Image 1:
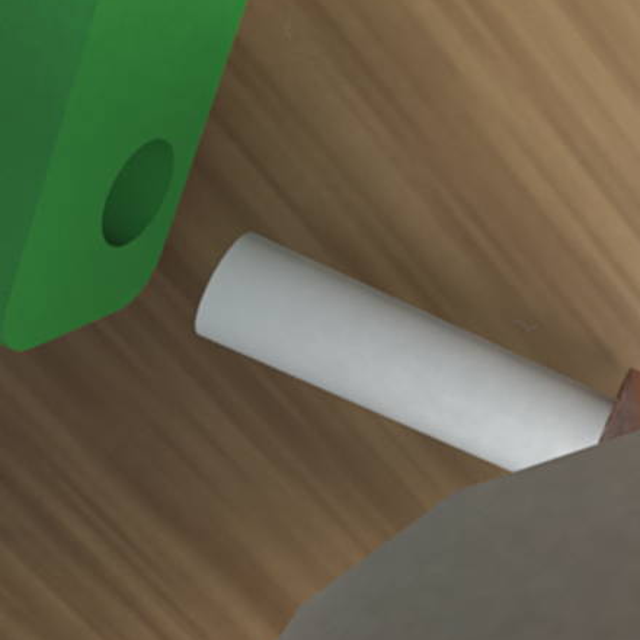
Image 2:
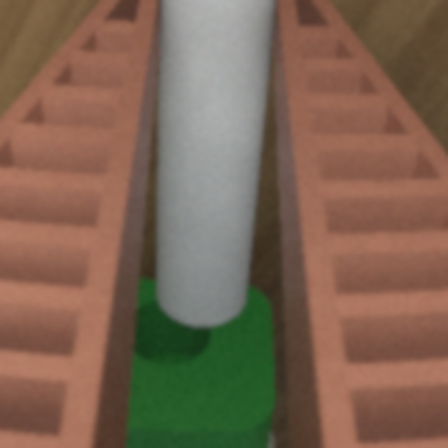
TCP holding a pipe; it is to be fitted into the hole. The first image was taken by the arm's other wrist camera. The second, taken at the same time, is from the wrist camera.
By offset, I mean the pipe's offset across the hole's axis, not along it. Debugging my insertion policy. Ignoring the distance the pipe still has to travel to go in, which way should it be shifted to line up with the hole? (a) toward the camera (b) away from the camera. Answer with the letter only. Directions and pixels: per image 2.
b

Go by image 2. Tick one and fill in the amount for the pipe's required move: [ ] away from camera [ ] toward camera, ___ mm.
Away from camera, 2 mm

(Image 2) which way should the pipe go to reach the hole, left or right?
left

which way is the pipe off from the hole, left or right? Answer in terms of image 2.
right

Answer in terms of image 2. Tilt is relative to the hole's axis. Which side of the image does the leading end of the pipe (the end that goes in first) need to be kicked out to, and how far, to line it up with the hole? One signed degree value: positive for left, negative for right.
-2°

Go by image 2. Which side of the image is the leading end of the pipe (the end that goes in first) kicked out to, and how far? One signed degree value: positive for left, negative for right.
2°

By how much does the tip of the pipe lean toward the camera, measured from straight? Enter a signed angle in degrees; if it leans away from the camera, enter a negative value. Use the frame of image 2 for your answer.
2°

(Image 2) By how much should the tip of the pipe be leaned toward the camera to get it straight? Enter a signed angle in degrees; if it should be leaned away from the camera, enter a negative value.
-2°
